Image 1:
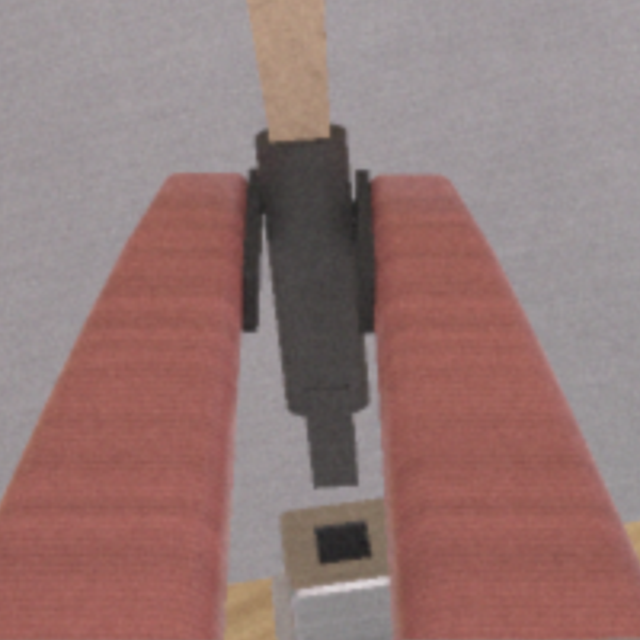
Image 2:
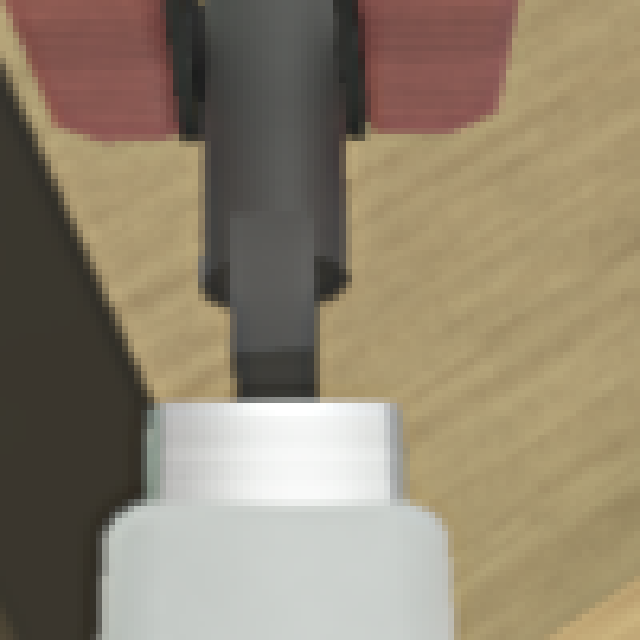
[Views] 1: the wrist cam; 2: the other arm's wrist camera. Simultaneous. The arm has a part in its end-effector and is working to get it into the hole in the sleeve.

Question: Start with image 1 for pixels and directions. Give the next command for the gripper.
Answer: Twist the part 5.3° counterclockwise, as seen from its tail end. Then slide it straight in.
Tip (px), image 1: (335, 472)
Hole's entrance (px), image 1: (342, 542)
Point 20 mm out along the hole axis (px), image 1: (323, 356)
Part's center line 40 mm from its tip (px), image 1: (291, 46)
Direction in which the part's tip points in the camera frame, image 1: [0.07, 0.86, 0.51]
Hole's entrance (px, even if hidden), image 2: (275, 495)
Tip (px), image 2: (275, 383)
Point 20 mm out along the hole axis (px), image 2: (273, 219)
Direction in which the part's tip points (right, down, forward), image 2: [0.00, 0.67, -0.75]
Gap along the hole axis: 8 mm
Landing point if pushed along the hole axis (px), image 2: (276, 496)
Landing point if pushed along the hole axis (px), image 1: (342, 541)
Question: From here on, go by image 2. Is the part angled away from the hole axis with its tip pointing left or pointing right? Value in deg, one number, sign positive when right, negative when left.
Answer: 0.0
